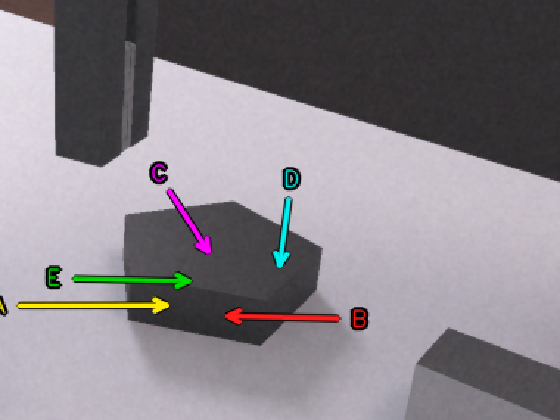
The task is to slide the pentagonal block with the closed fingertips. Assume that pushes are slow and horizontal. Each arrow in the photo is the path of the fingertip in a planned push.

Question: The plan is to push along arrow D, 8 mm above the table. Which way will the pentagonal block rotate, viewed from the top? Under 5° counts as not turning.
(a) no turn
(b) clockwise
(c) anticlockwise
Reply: b
